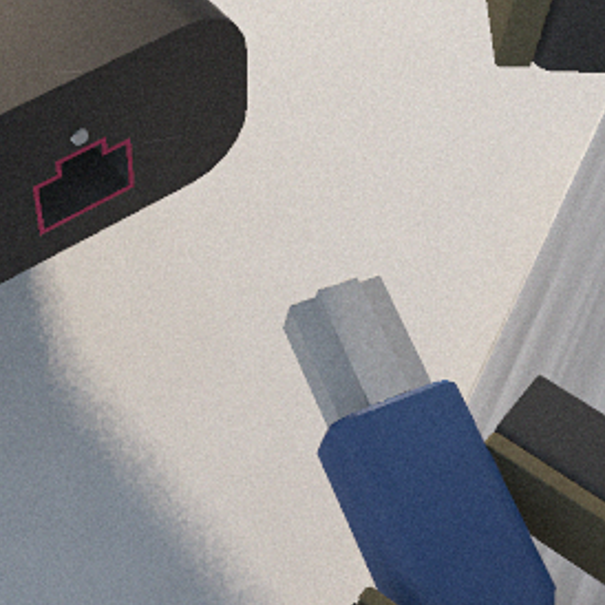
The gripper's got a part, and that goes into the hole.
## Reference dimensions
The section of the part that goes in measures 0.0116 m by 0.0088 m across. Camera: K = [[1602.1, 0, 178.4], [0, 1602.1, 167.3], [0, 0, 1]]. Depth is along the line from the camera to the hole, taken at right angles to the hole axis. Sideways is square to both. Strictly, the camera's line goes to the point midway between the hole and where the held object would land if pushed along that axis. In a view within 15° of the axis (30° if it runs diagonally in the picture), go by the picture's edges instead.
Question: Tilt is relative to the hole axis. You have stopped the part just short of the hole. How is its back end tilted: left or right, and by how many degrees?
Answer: Left, 18.0°
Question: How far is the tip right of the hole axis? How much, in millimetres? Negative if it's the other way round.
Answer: 12
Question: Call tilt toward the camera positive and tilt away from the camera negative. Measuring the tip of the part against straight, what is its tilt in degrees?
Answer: +11.2°
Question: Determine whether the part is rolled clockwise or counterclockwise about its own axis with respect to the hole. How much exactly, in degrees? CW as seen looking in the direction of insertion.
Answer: Counterclockwise, 3.7°
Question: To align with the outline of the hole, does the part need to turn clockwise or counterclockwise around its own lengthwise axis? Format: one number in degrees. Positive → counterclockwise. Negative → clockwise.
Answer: -3.7
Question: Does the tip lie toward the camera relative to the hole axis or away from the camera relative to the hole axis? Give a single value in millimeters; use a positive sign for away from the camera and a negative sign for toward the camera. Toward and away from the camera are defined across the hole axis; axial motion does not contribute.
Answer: 14
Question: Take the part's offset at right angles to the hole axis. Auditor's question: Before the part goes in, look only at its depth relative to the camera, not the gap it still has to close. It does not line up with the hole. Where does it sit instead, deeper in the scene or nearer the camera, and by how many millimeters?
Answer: Deeper in the scene, 14 mm
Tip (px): (330, 299)
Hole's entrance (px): (84, 186)
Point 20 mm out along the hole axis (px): (178, 292)
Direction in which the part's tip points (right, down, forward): [-0.37, -0.84, 0.40]
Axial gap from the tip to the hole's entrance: 26 mm
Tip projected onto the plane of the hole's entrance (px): (202, 168)
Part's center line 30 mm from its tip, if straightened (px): (503, 478)
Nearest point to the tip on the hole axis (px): (210, 328)
